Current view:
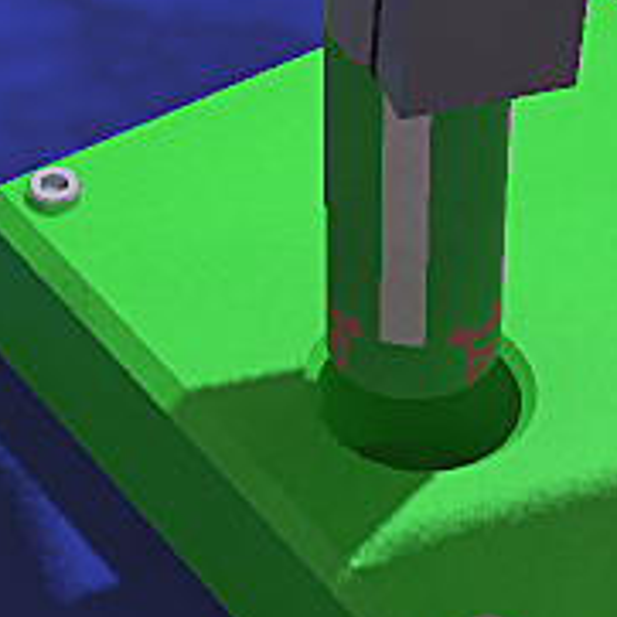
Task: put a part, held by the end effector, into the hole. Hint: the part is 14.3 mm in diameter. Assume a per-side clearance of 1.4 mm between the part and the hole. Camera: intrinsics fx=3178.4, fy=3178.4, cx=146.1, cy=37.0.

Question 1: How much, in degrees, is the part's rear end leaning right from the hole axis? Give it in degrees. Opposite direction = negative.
-2.9

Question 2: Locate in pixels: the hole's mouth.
(419, 385)

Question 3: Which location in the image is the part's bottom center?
(412, 339)

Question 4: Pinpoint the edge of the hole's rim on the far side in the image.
(426, 314)

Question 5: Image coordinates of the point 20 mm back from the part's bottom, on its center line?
(416, 155)

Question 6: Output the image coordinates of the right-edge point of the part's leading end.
(500, 345)

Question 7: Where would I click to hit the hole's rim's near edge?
(412, 461)

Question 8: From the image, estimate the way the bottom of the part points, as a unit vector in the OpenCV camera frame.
[0.04, 0.78, 0.63]

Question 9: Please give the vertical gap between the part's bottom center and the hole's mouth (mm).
5.6 mm

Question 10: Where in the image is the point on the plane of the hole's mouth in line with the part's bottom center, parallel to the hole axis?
(408, 388)

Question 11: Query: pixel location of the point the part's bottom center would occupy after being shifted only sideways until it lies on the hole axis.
(424, 337)
